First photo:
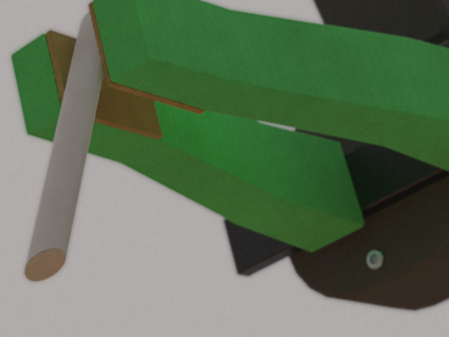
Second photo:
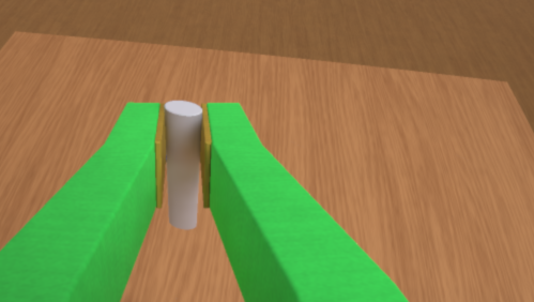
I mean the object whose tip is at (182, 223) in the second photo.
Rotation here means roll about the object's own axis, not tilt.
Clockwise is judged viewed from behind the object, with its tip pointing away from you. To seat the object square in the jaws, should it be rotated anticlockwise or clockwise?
anticlockwise
